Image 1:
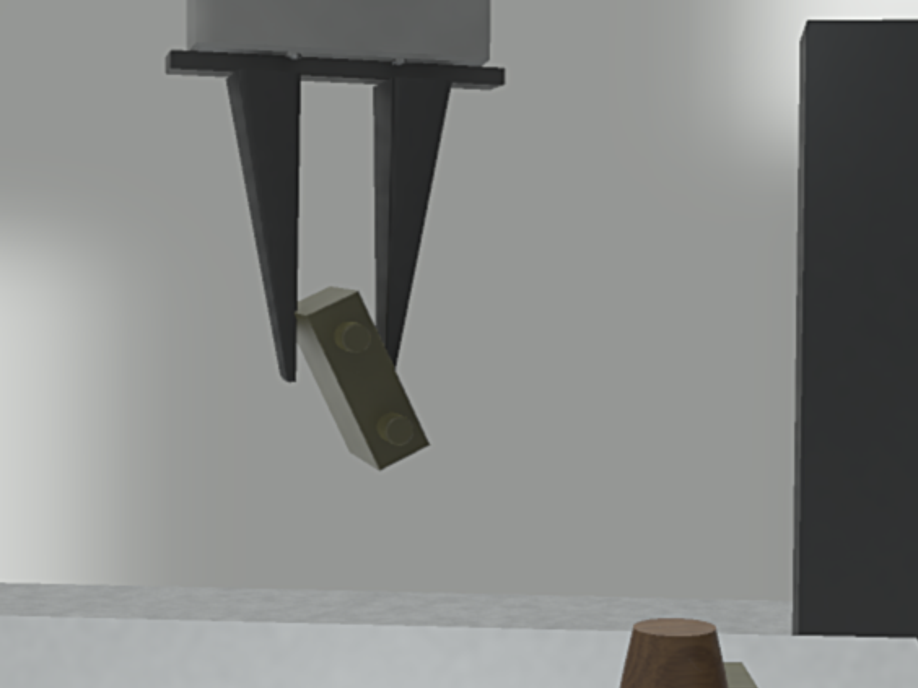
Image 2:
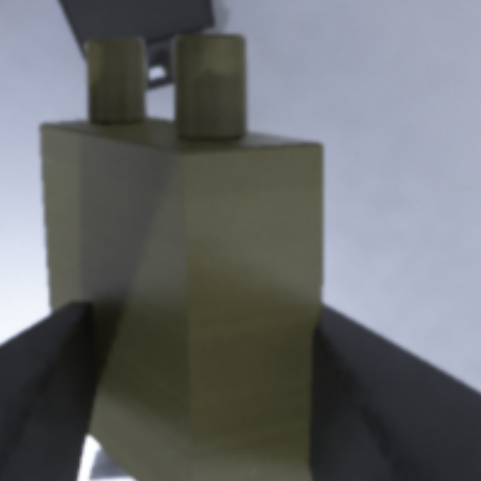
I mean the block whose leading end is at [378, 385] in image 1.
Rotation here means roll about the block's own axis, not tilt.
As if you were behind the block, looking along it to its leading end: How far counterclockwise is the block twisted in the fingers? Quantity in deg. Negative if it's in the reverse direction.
-25
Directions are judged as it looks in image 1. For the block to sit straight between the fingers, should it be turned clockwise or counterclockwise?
Clockwise
